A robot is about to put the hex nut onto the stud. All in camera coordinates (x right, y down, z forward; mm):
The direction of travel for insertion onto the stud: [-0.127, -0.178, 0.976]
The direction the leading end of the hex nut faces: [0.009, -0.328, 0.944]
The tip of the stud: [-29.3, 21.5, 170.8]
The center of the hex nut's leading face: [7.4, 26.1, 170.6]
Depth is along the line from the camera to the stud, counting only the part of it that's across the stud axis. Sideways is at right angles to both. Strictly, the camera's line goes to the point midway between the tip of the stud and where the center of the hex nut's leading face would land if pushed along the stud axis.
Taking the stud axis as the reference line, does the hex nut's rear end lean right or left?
Left
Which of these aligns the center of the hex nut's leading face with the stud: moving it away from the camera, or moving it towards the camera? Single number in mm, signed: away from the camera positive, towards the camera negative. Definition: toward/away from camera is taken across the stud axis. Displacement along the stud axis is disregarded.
-11
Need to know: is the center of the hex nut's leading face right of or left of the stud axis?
Right
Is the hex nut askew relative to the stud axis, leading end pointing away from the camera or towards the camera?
Towards
